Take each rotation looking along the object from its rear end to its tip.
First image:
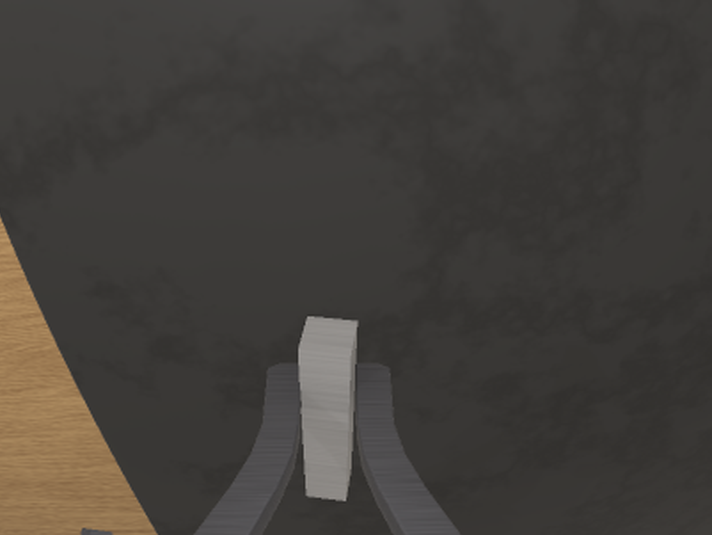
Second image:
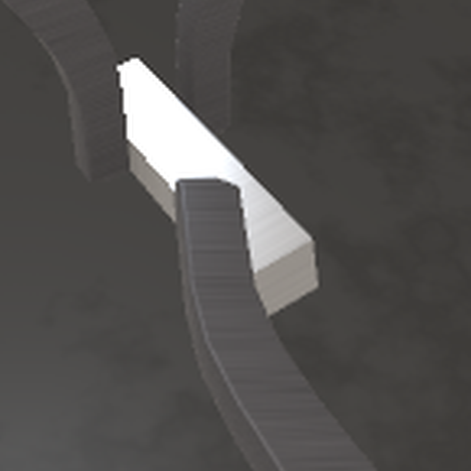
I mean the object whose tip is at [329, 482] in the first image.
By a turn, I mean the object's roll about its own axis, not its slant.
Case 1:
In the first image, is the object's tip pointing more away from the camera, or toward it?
away
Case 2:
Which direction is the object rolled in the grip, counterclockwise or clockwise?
clockwise
